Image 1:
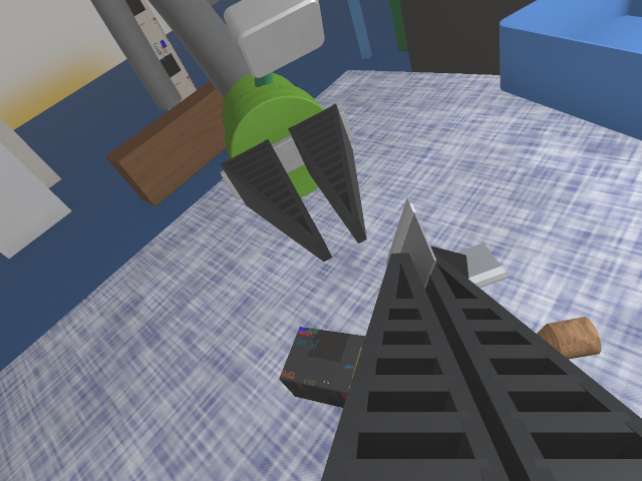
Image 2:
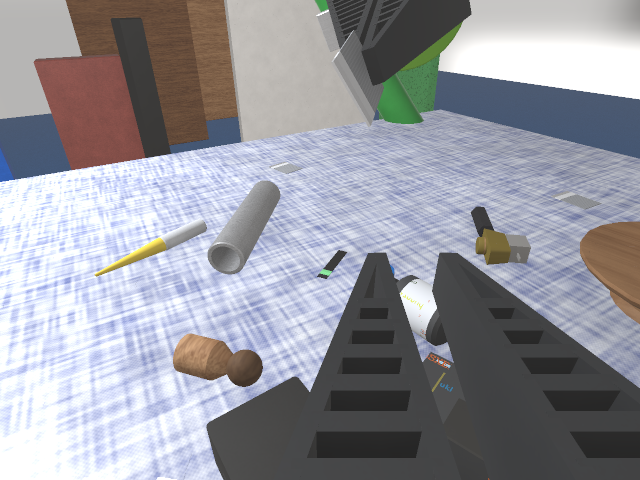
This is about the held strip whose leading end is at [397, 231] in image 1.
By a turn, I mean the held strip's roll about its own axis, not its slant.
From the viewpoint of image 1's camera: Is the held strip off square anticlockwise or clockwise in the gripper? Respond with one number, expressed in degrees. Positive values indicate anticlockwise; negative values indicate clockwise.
-10
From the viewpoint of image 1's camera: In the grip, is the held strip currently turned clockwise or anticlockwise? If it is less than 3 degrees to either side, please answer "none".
clockwise
